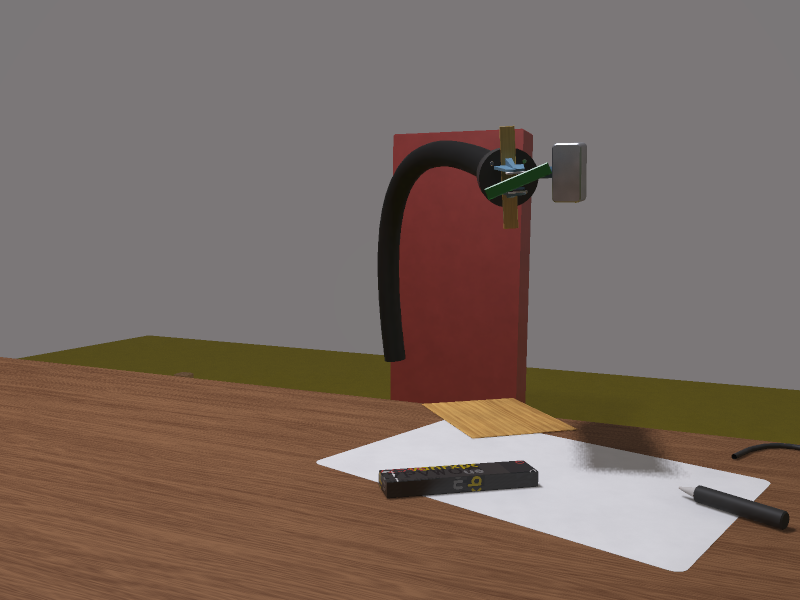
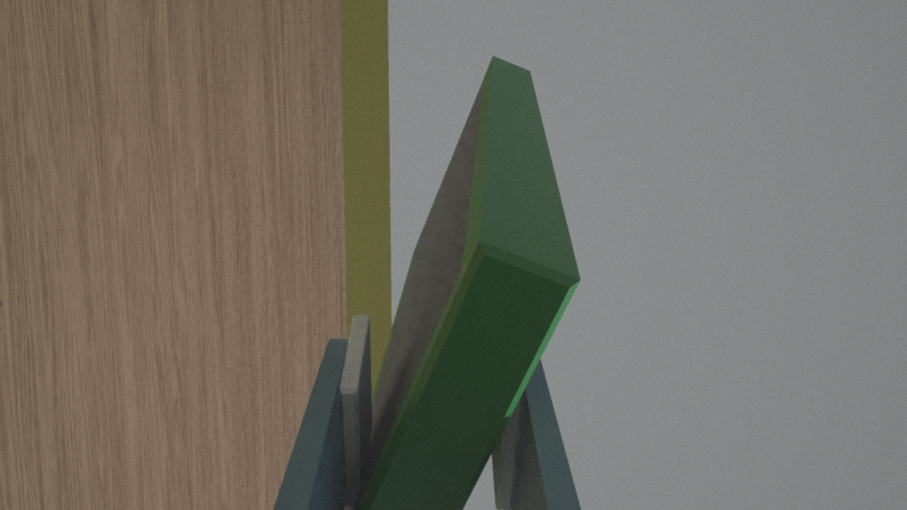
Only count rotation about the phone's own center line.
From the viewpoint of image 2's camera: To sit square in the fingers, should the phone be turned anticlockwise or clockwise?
anticlockwise
